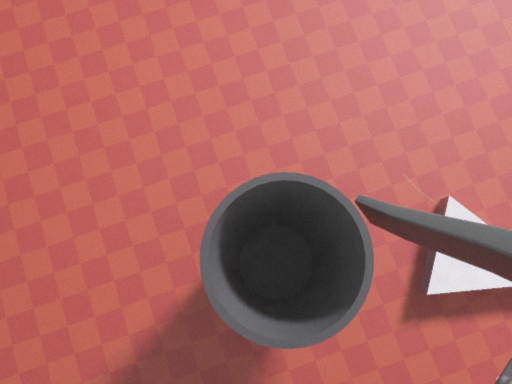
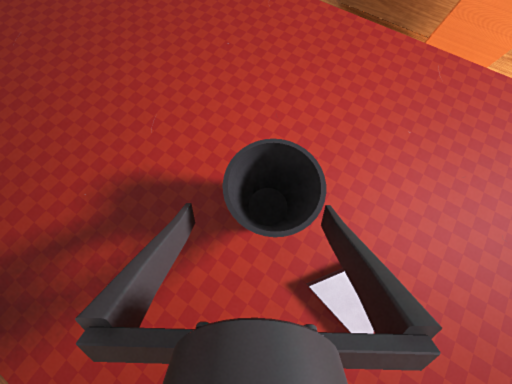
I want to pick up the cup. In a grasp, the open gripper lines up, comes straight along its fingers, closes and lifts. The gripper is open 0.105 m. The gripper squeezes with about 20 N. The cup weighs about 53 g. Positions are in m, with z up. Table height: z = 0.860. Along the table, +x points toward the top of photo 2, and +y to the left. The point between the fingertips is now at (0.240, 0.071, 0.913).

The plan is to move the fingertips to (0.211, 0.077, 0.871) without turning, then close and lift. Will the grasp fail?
Yes.
